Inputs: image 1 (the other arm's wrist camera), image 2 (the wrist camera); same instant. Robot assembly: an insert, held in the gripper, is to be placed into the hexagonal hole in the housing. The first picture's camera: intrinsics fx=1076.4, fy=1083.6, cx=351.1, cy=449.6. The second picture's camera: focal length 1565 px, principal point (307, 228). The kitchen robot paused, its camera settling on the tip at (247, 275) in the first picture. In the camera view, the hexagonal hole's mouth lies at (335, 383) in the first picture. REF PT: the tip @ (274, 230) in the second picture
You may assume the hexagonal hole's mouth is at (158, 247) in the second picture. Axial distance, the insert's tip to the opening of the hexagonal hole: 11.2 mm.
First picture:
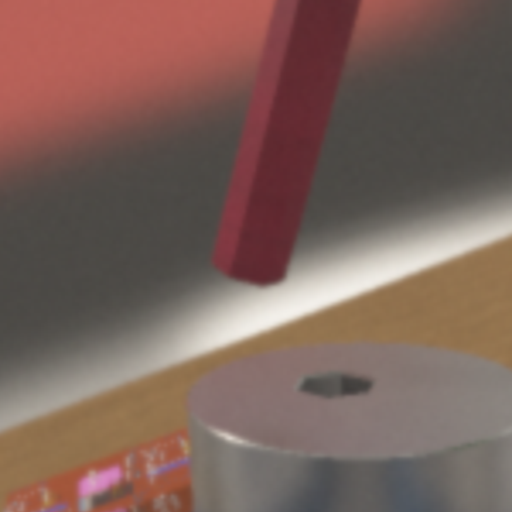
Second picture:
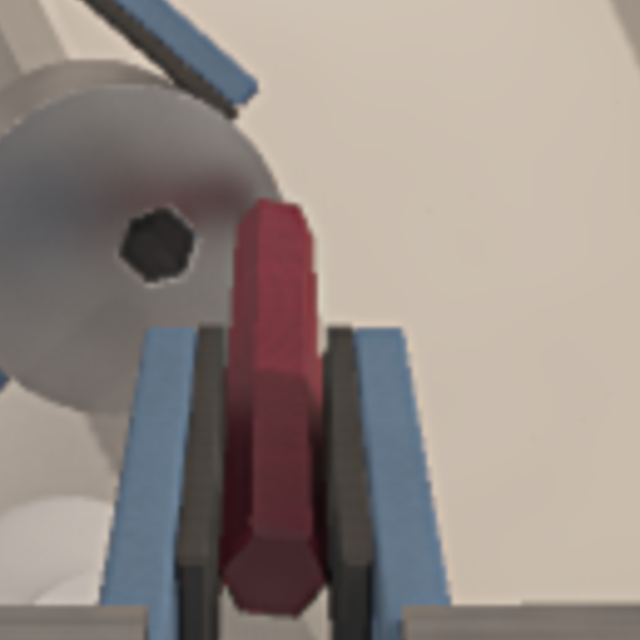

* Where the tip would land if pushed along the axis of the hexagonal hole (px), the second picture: (254, 212)
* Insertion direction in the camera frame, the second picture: [-0.24, -0.19, 0.95]
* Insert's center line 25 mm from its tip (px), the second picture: (274, 329)
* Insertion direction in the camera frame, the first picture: [0.01, 0.93, 0.37]

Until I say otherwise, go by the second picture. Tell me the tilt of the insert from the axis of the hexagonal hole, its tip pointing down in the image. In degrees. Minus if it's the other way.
-11.1
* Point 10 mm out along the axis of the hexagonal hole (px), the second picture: (171, 265)
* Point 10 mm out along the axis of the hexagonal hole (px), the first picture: (334, 298)
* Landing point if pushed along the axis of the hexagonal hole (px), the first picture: (251, 367)

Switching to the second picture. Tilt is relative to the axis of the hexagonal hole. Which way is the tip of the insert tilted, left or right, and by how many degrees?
Right, 12.3 degrees

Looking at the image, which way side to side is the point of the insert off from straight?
Right

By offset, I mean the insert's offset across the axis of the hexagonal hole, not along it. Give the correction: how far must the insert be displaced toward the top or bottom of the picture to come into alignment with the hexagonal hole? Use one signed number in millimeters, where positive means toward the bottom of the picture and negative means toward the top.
+3.6 mm
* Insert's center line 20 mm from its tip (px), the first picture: (291, 103)

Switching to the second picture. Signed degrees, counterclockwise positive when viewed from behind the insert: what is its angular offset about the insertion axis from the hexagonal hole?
-17.1

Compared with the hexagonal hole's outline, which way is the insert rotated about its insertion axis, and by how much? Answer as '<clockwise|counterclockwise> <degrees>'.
clockwise 17.1

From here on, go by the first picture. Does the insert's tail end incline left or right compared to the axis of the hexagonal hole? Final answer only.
Right
